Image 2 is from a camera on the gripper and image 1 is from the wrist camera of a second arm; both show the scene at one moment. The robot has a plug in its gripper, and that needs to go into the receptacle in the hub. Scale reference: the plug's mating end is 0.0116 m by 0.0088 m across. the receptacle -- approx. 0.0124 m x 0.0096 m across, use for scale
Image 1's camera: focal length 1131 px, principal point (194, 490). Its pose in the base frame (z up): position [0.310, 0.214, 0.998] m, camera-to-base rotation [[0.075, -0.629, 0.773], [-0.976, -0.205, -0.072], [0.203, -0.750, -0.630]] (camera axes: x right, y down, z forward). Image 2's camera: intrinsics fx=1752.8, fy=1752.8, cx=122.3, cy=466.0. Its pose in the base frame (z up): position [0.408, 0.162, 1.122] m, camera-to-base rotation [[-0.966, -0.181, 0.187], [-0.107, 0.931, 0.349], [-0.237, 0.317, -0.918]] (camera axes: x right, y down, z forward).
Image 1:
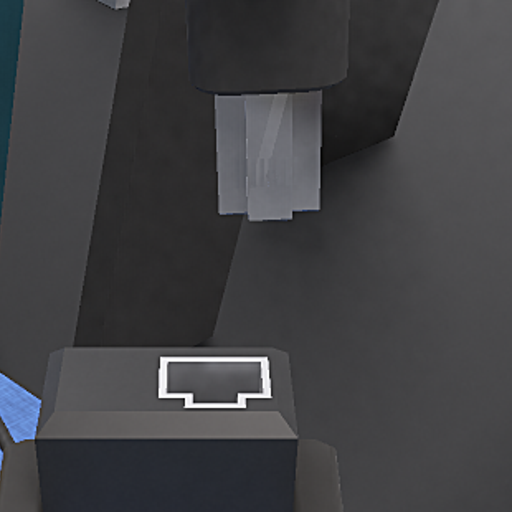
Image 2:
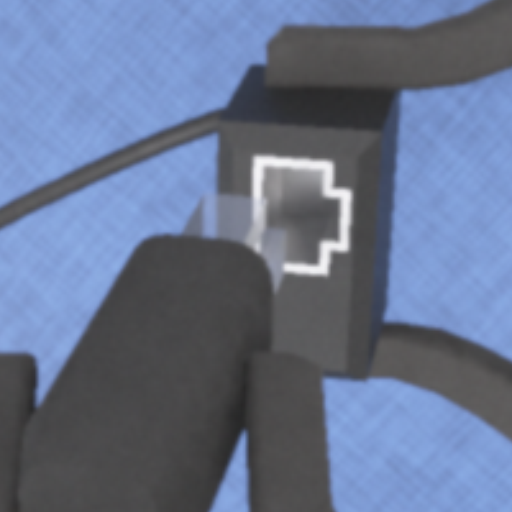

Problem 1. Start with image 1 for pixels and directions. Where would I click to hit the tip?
(268, 201)
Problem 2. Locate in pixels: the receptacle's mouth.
(214, 377)
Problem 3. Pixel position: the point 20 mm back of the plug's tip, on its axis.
(266, 25)
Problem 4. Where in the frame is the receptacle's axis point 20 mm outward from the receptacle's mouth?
(216, 237)
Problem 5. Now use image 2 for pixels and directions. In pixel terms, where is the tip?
(234, 244)
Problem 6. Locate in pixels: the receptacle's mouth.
(291, 216)
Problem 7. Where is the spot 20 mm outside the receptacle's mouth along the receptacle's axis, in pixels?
(262, 286)
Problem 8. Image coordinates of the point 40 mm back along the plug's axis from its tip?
(134, 444)
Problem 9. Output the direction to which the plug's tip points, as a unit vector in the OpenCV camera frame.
[0.27, -0.54, 0.80]
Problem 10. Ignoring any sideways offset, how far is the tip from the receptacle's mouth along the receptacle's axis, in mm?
23.3 mm
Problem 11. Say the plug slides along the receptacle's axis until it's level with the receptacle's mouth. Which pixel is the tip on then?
(272, 166)
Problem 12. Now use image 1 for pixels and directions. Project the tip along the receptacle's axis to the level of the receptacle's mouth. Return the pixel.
(260, 367)
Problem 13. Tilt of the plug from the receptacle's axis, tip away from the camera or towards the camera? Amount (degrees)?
Towards, 2°
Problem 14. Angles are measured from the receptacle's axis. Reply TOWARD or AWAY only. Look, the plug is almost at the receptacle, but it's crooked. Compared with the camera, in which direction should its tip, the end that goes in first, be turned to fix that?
AWAY
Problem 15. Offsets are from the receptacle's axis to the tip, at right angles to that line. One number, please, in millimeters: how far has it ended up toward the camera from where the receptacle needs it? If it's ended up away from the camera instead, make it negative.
-2.8 mm
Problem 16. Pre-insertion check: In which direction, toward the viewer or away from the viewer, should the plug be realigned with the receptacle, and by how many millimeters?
Toward the viewer, 2.8 mm
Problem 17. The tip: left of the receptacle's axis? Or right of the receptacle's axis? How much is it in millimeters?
Right, 6.0 mm
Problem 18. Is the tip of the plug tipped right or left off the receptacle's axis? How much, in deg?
Right, 3°
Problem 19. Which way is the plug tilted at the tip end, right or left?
Right
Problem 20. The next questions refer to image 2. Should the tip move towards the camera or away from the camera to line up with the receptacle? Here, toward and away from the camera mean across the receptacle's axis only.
Away
